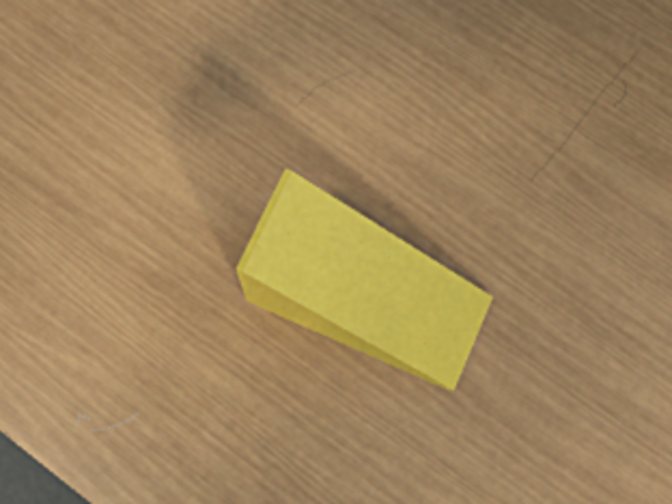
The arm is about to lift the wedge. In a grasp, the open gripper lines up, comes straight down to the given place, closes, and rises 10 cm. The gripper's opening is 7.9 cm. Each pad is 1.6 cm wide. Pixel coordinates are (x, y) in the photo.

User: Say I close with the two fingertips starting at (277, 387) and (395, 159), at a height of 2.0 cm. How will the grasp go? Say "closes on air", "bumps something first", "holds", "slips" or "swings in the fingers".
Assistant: holds
